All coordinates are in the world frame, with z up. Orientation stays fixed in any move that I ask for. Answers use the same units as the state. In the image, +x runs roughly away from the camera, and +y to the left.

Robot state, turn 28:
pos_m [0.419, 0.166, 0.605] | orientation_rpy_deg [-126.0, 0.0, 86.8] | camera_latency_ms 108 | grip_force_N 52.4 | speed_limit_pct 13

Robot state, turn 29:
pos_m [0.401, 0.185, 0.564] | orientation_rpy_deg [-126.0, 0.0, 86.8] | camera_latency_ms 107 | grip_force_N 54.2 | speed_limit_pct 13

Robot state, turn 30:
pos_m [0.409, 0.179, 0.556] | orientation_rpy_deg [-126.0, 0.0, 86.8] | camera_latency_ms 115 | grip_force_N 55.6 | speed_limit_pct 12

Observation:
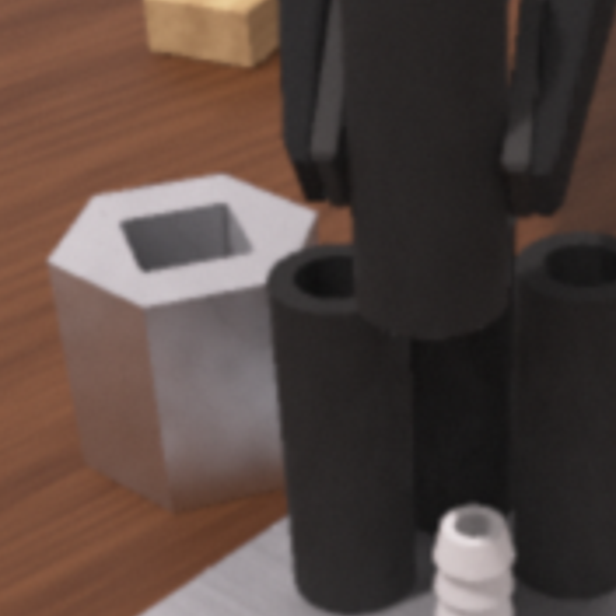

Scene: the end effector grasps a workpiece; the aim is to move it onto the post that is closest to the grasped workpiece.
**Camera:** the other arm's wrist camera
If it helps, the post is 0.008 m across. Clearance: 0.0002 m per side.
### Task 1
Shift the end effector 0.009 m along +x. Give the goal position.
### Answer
[0.418, 0.179, 0.556]
